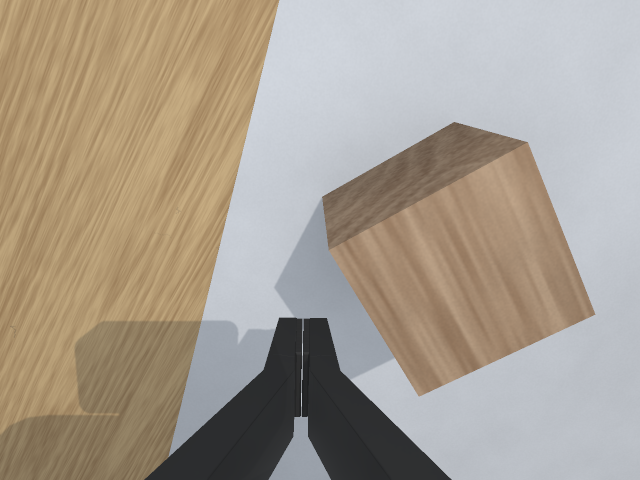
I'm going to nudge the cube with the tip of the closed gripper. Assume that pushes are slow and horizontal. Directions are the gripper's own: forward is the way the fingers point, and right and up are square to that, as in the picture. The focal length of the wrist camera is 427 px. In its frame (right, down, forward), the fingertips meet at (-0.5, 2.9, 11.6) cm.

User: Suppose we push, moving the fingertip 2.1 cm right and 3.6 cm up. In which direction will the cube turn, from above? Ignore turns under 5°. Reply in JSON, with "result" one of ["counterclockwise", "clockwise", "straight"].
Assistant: {"result": "clockwise"}

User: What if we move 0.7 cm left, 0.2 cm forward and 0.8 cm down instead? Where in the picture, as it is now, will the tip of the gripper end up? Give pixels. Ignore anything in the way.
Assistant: (275, 368)

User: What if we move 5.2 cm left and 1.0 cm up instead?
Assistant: (104, 312)

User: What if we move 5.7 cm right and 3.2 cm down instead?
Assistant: (489, 441)

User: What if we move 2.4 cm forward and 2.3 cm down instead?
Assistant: (302, 364)
